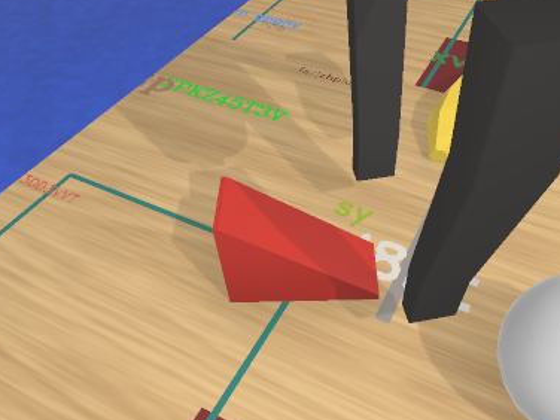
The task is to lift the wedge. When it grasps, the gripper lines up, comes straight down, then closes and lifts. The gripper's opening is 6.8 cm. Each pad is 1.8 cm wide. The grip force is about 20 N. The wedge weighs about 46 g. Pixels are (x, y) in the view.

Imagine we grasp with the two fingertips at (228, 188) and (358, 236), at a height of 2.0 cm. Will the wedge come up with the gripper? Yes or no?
No
